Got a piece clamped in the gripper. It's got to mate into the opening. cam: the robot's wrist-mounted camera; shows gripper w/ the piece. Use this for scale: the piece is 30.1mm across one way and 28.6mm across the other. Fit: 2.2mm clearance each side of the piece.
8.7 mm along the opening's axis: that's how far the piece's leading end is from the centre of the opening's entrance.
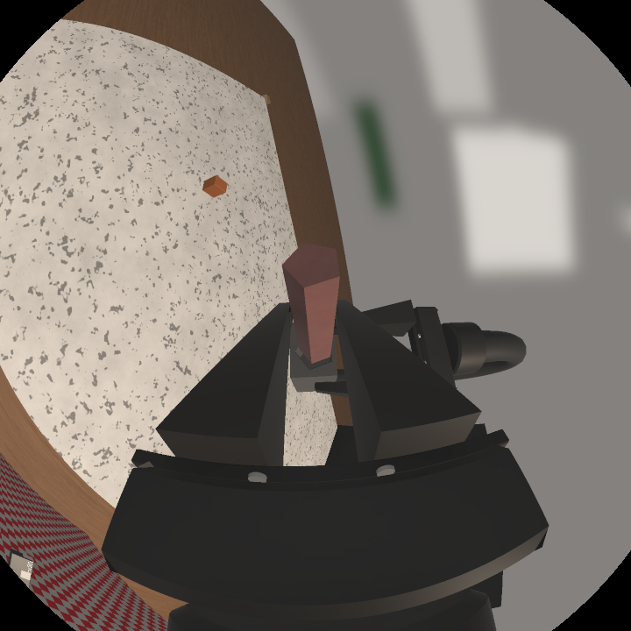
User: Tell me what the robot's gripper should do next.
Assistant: It's lined up and straight, so slide it straight in.

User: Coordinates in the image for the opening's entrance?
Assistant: [314, 351]

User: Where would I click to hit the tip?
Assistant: [316, 348]

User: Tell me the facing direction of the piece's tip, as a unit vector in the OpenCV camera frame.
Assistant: [0.02, 0.46, 0.89]

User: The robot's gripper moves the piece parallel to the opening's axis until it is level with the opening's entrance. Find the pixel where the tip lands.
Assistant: [316, 351]
